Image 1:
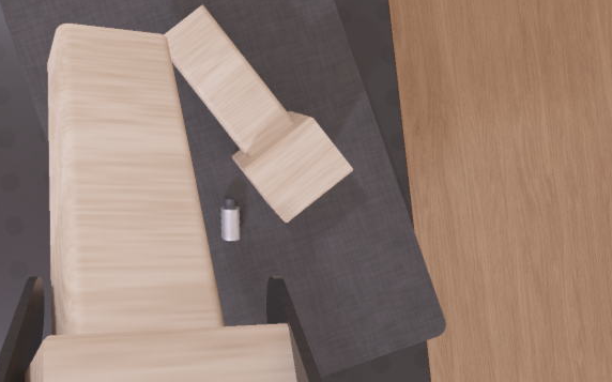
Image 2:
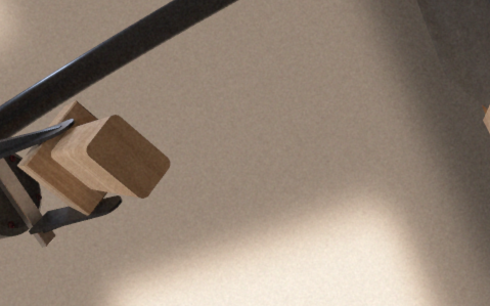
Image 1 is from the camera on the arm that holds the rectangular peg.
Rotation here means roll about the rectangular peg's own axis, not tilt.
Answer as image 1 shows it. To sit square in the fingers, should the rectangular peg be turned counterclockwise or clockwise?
counterclockwise
